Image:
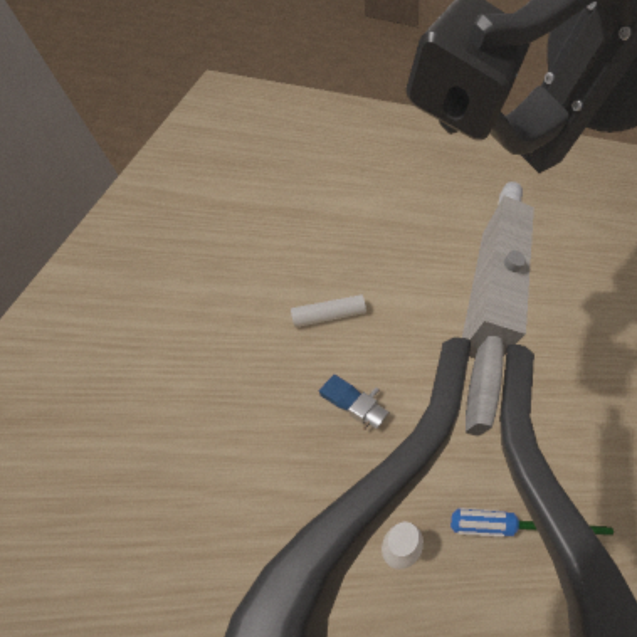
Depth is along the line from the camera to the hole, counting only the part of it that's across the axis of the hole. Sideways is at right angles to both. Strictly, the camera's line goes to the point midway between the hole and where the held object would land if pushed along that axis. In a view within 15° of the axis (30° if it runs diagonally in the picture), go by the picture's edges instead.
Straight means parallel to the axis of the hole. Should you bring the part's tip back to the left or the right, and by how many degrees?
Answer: The right, 6°

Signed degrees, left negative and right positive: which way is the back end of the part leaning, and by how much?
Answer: +6°

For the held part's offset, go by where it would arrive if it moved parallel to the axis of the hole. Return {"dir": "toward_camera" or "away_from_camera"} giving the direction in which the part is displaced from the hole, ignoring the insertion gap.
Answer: {"dir": "away_from_camera"}

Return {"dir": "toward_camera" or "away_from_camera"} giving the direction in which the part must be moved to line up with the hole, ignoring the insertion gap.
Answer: {"dir": "toward_camera"}

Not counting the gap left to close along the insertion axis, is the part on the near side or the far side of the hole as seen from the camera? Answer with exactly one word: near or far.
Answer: far

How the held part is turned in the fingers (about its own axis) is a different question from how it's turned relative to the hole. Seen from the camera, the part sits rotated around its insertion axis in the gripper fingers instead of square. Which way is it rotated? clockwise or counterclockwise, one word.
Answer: clockwise

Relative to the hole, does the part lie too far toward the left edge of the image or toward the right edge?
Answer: It lies too far toward the right edge.
